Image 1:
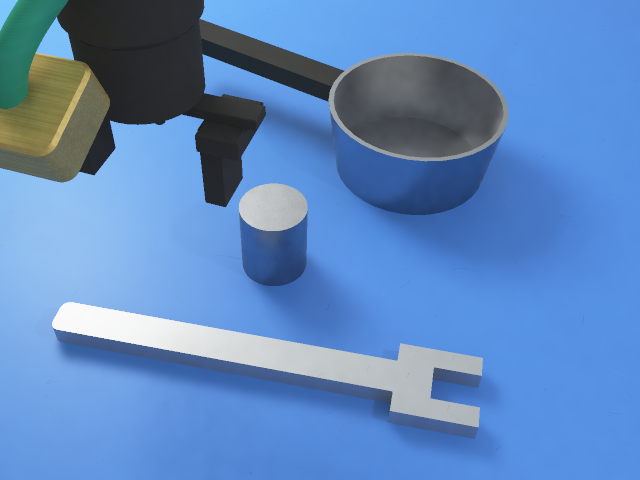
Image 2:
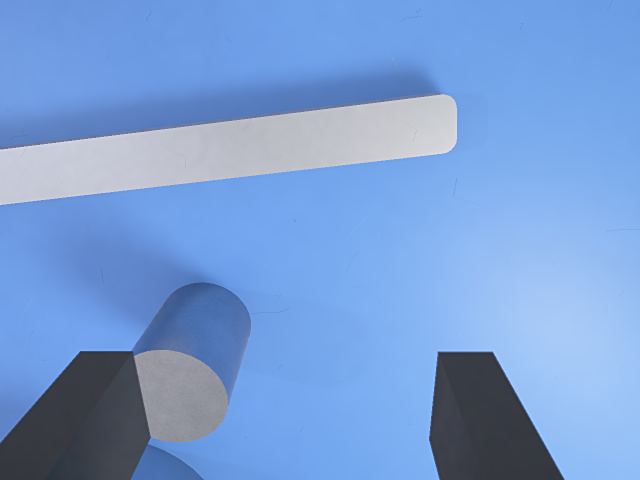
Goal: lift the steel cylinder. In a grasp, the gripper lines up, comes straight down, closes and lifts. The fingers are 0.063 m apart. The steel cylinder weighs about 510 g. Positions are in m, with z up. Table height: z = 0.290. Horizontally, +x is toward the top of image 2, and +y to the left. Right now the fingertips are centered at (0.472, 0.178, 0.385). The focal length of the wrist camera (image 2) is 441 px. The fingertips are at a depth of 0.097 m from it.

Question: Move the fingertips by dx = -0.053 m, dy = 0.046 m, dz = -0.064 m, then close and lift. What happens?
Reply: It's held firmly, and lifts cleanly.
